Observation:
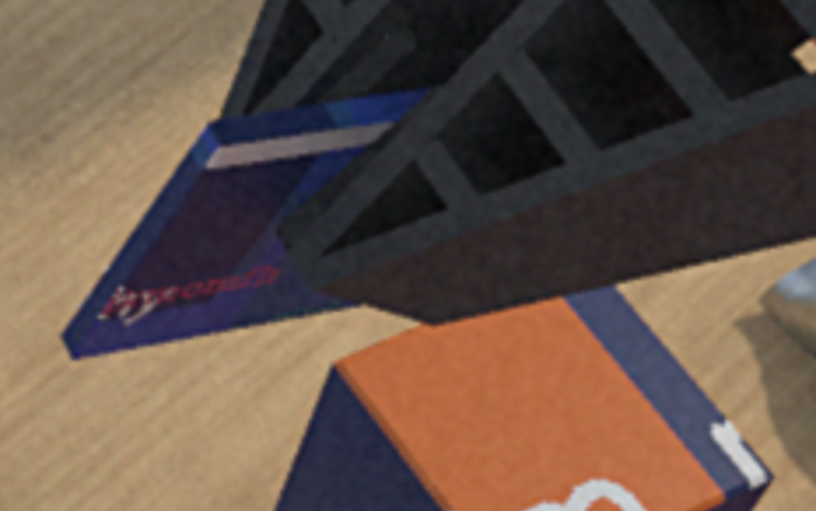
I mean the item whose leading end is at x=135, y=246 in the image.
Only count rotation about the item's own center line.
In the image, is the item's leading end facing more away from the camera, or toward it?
Toward
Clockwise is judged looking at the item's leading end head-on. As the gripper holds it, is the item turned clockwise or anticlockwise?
Clockwise
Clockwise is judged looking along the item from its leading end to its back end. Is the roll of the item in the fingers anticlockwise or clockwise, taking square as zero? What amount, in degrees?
Clockwise, 4°
